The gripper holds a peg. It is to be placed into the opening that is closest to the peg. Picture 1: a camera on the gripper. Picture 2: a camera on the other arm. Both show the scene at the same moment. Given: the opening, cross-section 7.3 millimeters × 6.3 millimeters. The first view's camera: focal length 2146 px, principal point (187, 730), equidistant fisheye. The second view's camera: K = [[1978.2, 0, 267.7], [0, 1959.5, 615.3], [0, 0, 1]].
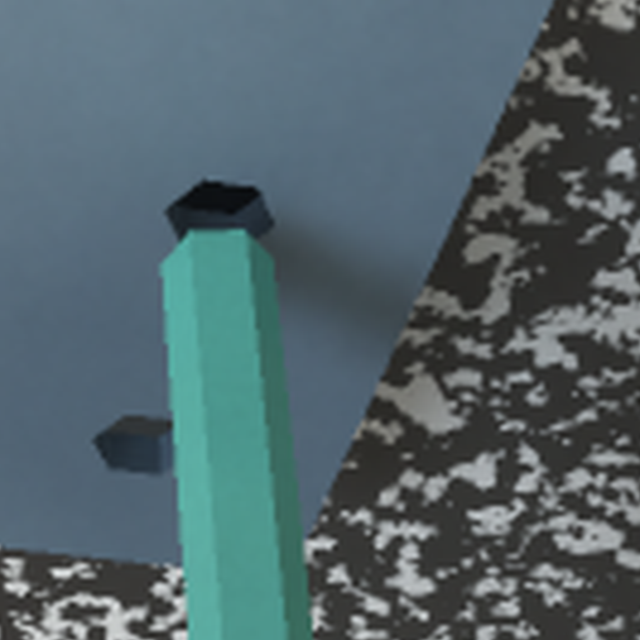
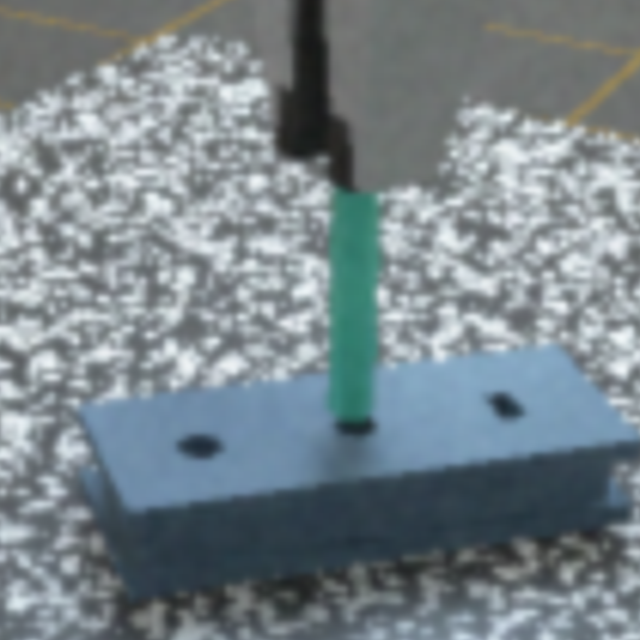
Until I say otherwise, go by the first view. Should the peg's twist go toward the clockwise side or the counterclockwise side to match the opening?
clockwise
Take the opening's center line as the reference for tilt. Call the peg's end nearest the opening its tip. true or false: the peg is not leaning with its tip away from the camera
true
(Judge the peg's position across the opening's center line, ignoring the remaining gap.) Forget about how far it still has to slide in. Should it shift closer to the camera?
Yes
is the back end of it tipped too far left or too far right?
right
